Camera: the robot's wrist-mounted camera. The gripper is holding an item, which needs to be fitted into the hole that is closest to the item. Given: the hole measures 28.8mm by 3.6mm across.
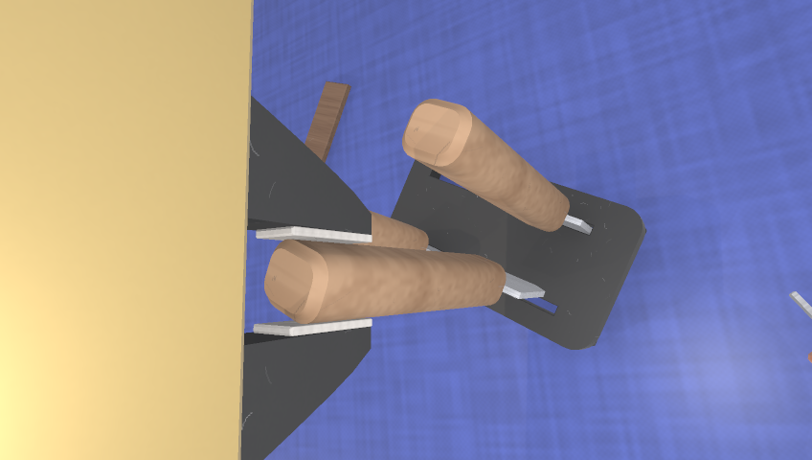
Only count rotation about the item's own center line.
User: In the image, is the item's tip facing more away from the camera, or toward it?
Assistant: away
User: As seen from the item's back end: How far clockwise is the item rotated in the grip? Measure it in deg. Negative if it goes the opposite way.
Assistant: 23
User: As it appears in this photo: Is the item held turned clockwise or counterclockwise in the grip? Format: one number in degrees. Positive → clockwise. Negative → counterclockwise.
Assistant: 23
